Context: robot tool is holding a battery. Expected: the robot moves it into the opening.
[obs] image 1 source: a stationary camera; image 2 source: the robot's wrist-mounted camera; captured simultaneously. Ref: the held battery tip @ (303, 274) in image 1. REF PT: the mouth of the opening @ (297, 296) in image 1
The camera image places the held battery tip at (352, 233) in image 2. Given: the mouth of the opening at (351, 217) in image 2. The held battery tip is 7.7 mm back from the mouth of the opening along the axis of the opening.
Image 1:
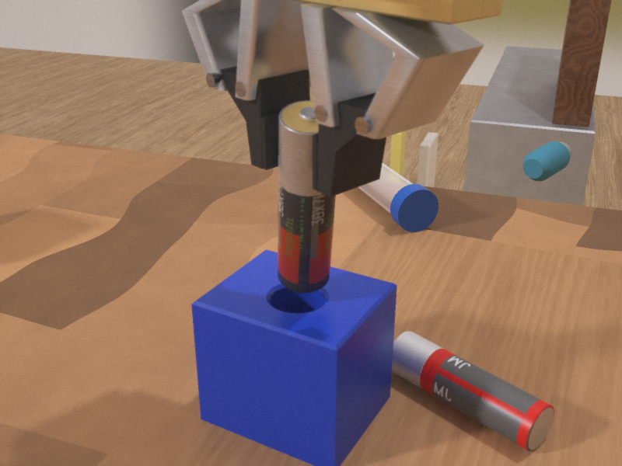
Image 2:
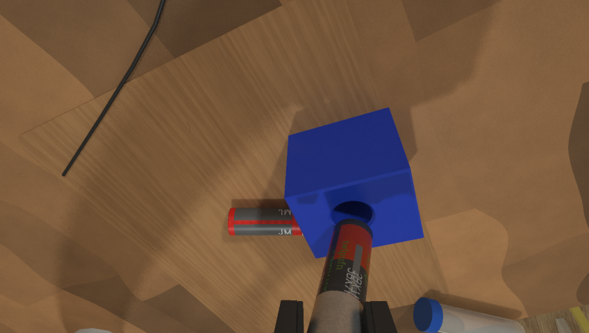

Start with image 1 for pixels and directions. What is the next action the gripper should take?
Tilt the battery's back end 16.0° away from the viewer, pivoting on its leading end. Shift the battery 2.1 mm to the left and 1.8 mm toward the viewer. Then slide it straight in.
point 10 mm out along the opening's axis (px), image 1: (297, 271)
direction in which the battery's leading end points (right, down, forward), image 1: [-0.04, 0.75, 0.66]
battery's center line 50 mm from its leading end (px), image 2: (335, 326)
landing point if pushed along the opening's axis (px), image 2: (351, 221)
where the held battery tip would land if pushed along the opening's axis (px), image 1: (303, 293)
